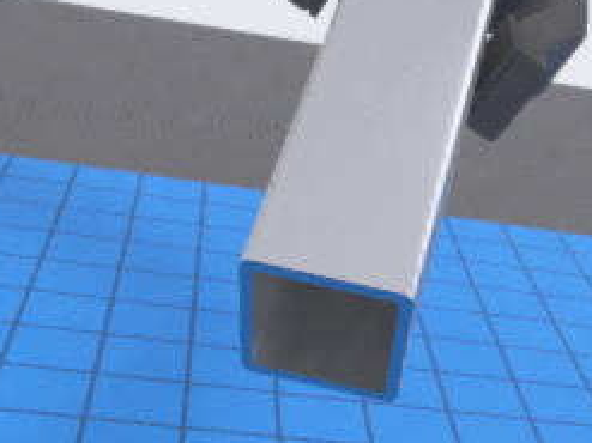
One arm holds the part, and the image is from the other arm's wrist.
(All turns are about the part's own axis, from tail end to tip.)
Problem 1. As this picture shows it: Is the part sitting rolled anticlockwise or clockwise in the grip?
Anticlockwise
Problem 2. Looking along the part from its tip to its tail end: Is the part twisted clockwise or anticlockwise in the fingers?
Anticlockwise
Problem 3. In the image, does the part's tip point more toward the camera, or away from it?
Toward
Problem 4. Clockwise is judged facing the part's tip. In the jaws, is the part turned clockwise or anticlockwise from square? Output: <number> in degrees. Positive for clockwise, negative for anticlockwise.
-28
